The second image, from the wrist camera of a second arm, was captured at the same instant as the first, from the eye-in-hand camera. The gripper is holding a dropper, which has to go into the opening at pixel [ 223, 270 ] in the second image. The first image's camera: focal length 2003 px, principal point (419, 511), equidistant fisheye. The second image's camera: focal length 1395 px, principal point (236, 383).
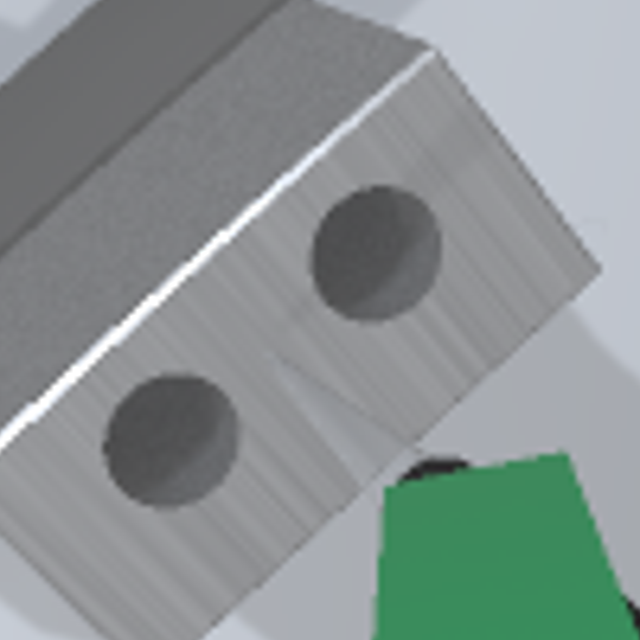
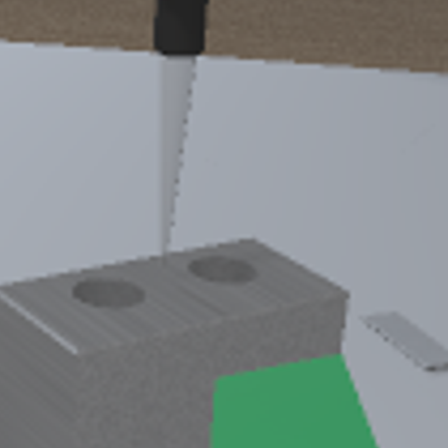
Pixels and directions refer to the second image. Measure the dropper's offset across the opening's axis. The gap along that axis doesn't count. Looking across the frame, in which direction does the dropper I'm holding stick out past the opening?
To the left.

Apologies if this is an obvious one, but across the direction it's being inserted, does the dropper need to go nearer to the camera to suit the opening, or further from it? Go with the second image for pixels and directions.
further

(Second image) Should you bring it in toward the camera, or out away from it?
Out away from it
